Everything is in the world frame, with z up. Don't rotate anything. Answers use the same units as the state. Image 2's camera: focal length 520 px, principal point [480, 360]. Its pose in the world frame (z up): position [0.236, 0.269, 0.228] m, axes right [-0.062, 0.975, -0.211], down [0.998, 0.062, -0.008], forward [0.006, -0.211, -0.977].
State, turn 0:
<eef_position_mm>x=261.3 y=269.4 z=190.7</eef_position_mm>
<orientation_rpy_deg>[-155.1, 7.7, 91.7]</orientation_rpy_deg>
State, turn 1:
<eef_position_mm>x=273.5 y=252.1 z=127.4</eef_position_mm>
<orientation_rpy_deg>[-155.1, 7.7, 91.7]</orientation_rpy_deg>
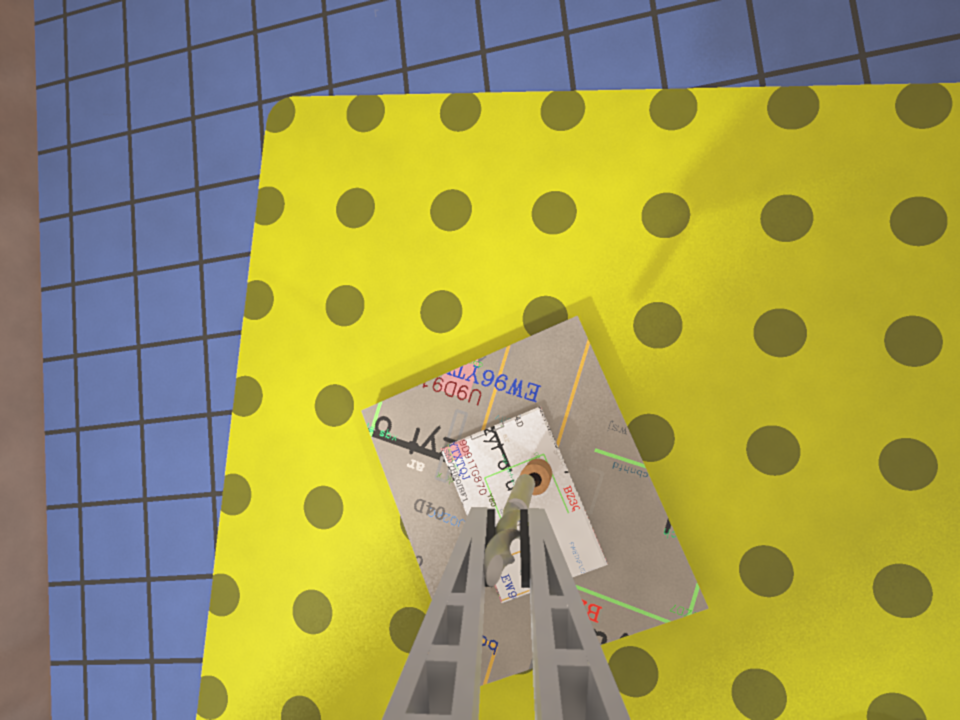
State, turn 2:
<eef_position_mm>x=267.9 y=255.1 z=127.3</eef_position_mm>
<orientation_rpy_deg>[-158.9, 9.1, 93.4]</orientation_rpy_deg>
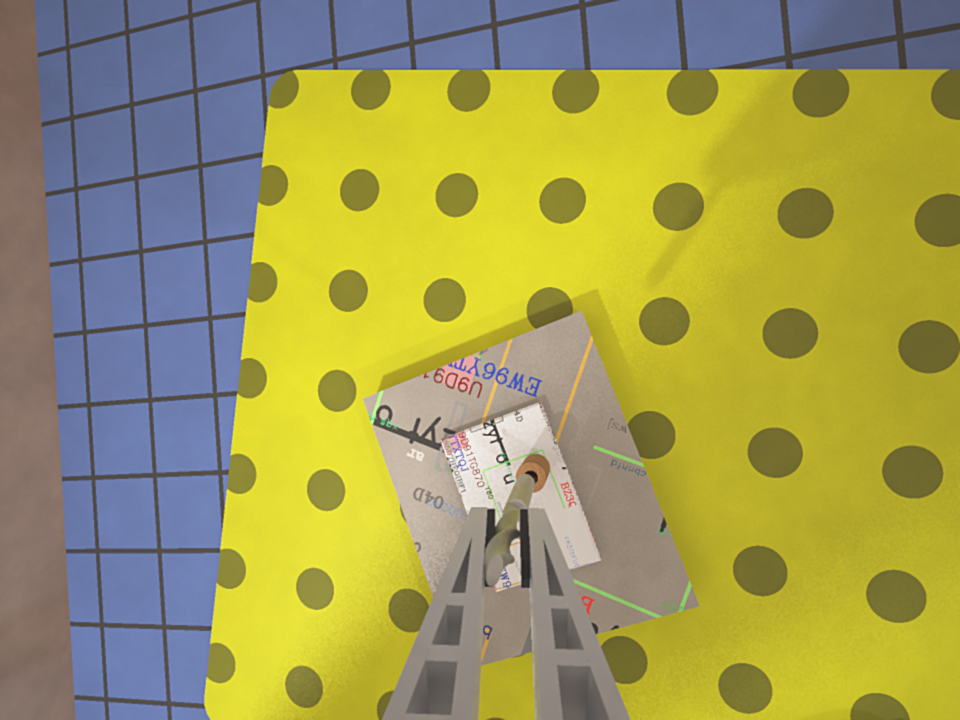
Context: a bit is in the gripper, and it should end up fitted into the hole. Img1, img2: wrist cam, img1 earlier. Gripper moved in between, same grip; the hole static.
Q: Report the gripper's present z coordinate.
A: 127.3
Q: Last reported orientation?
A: [-158.9, 9.1, 93.4]
